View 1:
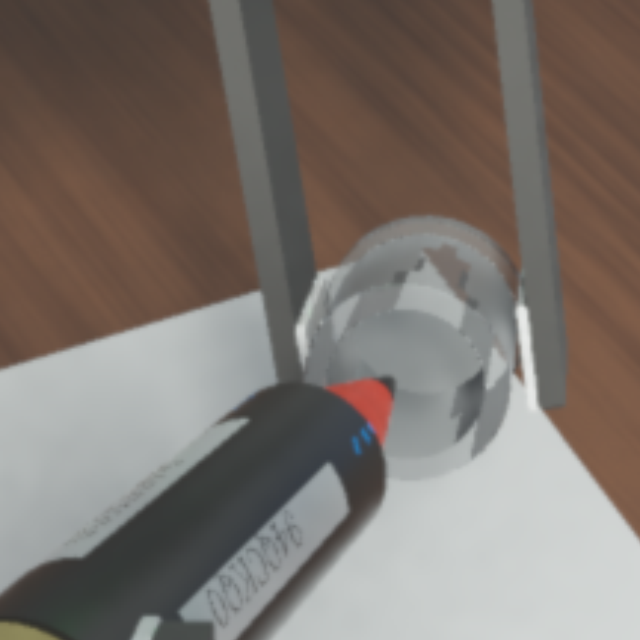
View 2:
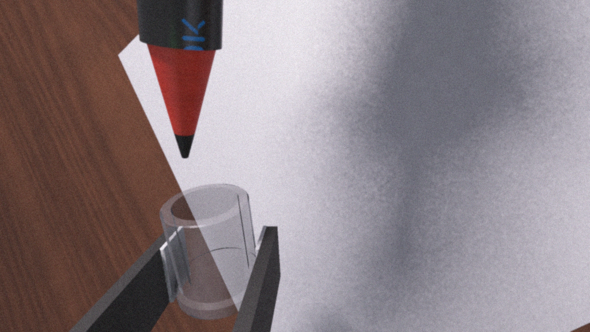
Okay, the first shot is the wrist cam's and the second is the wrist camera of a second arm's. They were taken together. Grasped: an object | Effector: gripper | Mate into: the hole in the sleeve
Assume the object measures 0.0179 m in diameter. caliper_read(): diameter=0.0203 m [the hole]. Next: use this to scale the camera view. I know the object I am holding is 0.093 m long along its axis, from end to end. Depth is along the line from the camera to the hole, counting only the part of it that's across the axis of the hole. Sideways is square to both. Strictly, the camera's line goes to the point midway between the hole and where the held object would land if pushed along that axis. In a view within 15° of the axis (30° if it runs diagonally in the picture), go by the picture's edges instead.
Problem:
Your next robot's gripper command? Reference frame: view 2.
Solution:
Tilt the object's rear end 9° left and 7° away from the camera, pivoting on its leading end. Shift the object 2.9 mm right and 5.3 mm away from the camera. Then slide it straight in.
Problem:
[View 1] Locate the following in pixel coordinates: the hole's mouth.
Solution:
(405, 385)
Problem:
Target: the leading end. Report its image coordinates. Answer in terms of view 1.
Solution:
(389, 383)
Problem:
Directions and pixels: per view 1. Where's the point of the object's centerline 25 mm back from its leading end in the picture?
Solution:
(315, 454)
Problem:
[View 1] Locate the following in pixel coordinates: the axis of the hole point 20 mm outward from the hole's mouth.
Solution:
(388, 439)
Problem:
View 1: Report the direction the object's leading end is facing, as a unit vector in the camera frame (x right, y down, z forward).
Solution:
[0.32, -0.27, 0.91]
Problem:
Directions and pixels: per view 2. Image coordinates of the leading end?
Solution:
(185, 157)
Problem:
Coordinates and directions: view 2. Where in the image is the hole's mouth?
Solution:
(205, 202)
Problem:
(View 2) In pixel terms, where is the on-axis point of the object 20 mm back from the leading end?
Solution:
(183, 82)
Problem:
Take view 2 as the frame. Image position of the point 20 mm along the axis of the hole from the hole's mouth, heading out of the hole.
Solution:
(193, 140)
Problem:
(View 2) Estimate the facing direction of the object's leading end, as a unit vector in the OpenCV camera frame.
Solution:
[-0.13, 0.89, 0.43]
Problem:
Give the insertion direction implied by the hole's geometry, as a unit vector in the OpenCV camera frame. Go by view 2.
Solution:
[0.07, 0.92, 0.39]
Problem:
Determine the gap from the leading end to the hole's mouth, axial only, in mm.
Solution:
17.3
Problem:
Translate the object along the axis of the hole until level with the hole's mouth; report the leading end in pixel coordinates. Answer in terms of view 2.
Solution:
(197, 212)
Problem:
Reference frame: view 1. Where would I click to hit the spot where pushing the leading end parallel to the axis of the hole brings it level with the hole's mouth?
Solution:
(403, 339)
